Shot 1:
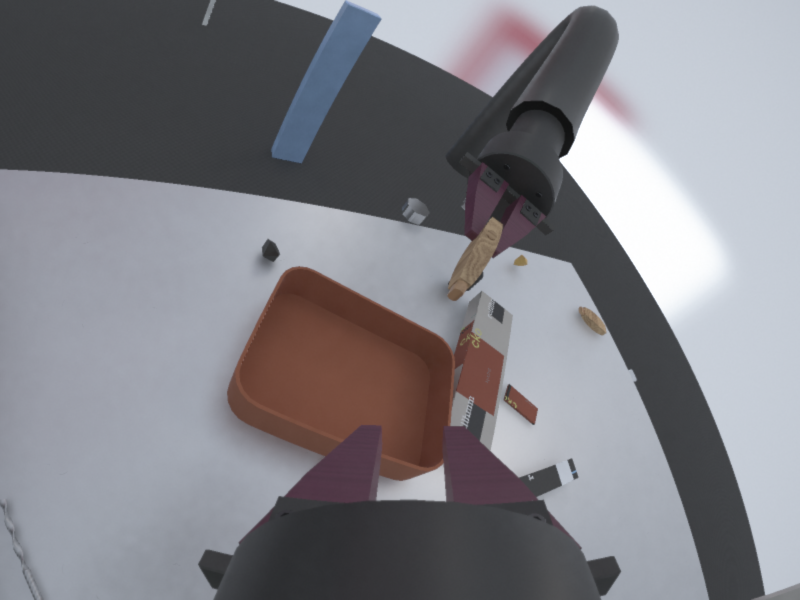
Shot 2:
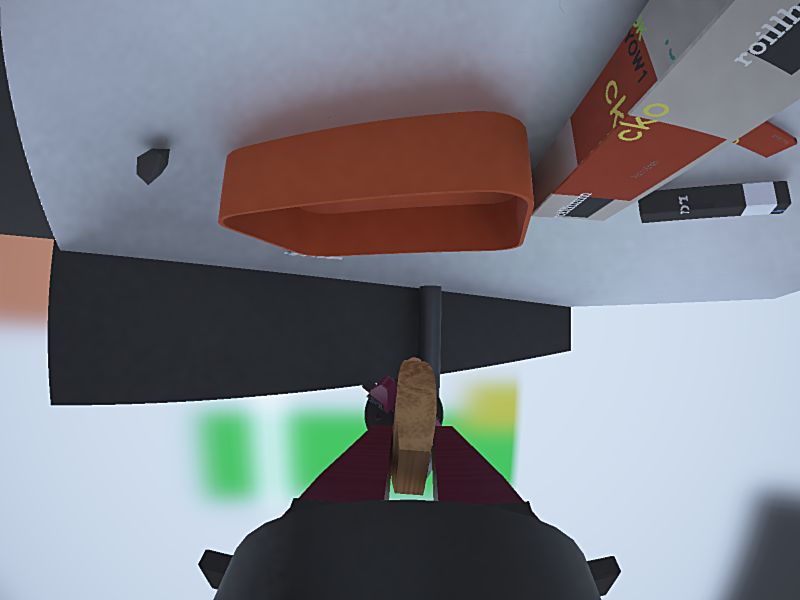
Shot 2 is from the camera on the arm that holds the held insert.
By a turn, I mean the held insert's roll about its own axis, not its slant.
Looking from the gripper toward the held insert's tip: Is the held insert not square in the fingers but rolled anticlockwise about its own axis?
no
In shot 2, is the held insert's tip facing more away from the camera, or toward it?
away
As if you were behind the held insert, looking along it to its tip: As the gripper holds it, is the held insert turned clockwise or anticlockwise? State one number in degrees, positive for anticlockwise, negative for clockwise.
-5
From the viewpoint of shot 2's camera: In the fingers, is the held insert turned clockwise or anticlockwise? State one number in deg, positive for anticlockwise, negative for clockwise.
-5
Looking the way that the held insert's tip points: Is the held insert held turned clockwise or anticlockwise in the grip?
clockwise
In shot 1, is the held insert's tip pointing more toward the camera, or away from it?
toward
